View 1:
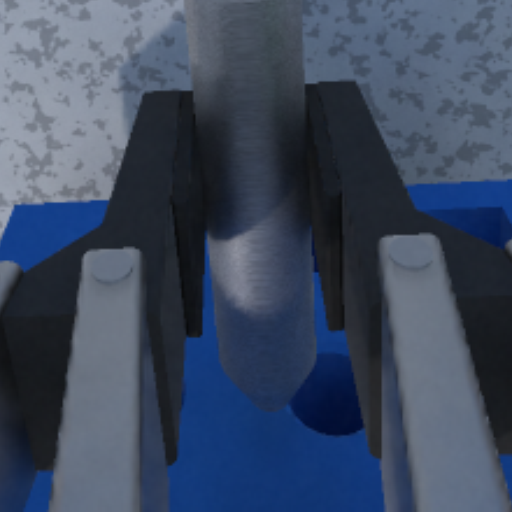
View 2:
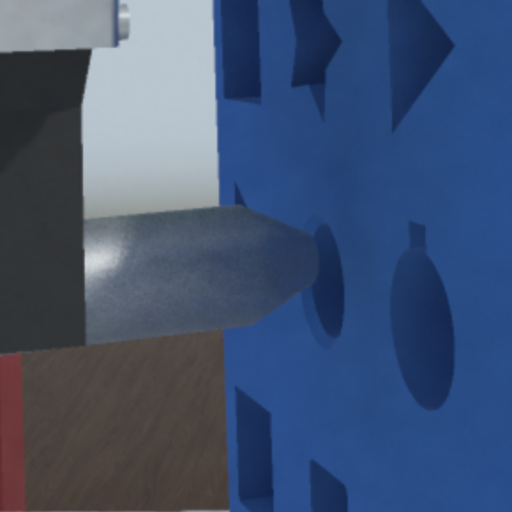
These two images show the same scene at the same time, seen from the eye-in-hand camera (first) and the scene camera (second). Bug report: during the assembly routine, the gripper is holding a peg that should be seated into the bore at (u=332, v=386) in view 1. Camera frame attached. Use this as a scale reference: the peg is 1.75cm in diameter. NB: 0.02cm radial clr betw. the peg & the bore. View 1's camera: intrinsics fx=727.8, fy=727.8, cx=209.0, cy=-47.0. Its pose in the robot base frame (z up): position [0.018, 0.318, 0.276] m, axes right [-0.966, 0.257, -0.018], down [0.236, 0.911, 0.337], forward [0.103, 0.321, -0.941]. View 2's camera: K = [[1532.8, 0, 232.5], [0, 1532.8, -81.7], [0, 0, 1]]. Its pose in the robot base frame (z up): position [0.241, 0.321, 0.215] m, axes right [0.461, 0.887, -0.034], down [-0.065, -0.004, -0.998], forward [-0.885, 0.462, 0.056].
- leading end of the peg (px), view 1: [270, 394]
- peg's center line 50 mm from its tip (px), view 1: [253, 161]
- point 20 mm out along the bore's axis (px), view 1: [330, 305]
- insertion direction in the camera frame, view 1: [0.07, 0.94, 0.33]
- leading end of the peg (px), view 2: [310, 257]
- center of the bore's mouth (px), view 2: [320, 281]
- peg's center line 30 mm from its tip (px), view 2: [114, 278]
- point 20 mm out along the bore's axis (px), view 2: [198, 292]
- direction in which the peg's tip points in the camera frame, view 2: [0.95, -0.03, 0.30]
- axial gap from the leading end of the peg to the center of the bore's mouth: 6 mm
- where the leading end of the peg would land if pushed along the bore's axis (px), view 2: [346, 254]
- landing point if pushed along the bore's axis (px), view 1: [271, 416]

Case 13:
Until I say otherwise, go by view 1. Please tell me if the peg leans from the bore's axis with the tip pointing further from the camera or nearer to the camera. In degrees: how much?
nearer, 1 degree

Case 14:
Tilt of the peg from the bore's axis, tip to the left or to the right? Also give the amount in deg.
0 degrees

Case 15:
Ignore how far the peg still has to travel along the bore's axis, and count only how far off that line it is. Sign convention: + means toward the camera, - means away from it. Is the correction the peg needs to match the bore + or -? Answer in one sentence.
The correction is -.
